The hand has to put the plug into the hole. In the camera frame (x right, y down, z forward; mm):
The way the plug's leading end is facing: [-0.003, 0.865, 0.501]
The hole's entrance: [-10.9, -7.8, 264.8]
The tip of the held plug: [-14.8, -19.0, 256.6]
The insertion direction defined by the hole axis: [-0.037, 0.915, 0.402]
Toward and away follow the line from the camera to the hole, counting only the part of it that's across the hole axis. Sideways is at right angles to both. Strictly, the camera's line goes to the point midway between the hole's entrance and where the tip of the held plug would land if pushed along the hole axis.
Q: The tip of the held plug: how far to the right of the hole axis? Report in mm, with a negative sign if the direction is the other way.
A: -4
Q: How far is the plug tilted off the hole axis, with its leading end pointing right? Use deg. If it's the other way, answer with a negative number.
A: 2
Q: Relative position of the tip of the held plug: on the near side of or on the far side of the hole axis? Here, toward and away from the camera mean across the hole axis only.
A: near side
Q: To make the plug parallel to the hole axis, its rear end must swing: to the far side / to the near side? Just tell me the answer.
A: far side
